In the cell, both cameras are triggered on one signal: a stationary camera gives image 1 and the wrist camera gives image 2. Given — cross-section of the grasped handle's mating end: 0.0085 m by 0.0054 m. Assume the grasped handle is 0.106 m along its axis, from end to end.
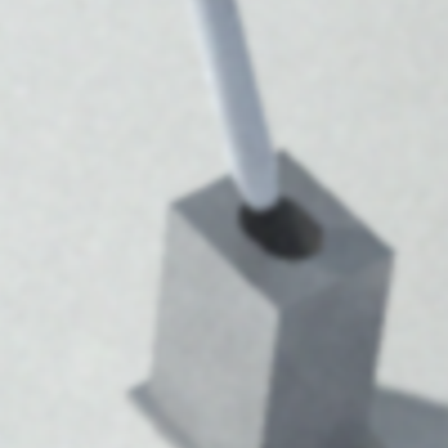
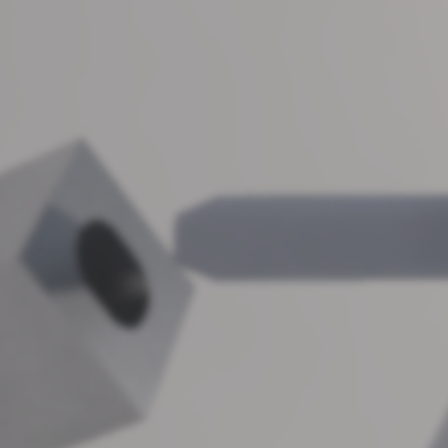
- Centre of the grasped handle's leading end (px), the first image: (261, 198)
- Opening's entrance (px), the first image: (280, 227)
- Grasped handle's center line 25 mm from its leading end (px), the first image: (216, 16)
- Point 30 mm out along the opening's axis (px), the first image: (303, 53)
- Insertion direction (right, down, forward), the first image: [0.06, 0.77, 0.63]
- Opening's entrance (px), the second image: (113, 273)
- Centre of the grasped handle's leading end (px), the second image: (177, 238)
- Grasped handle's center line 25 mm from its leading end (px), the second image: (427, 237)
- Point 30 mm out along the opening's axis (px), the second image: (374, 166)
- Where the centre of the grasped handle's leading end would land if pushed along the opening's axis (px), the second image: (127, 259)
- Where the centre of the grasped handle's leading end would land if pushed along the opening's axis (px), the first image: (257, 233)
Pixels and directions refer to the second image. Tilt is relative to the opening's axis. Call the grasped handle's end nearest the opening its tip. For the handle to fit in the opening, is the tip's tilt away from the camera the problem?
No
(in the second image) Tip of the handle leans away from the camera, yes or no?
No
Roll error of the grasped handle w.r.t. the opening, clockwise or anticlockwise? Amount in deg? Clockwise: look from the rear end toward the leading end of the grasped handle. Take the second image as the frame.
Clockwise, 27°
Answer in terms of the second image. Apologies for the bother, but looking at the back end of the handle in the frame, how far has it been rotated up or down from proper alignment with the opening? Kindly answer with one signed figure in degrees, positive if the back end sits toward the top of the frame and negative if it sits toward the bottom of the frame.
-21°
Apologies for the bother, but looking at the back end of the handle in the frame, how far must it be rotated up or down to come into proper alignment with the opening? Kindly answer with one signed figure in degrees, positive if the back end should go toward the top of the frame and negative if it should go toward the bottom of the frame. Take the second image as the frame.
+21°
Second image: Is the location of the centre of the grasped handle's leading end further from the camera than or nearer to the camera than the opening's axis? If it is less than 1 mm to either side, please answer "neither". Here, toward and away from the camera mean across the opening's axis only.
Further
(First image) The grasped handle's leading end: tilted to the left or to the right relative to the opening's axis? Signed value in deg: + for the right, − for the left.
+19
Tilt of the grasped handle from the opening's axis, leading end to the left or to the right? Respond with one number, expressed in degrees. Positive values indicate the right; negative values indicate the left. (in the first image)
+19
